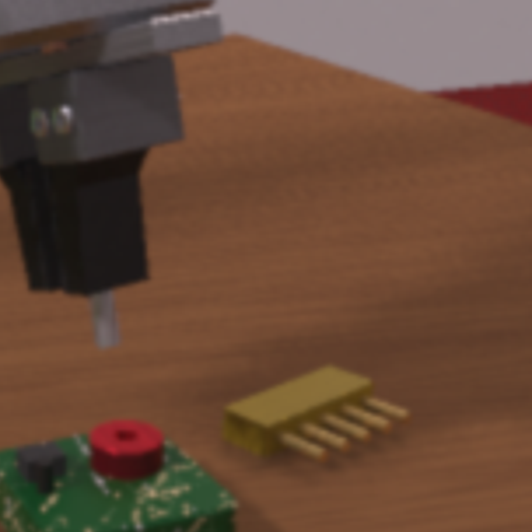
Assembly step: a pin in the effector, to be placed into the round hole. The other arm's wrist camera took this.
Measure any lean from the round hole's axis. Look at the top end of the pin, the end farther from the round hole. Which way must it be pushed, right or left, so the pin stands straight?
Right
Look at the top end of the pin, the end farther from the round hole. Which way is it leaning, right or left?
Left
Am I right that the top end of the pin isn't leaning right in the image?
Yes
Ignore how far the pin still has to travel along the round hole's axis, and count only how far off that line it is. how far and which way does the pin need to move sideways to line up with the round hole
3.7 mm right
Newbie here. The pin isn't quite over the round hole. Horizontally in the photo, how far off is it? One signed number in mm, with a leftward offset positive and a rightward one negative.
+3.7 mm
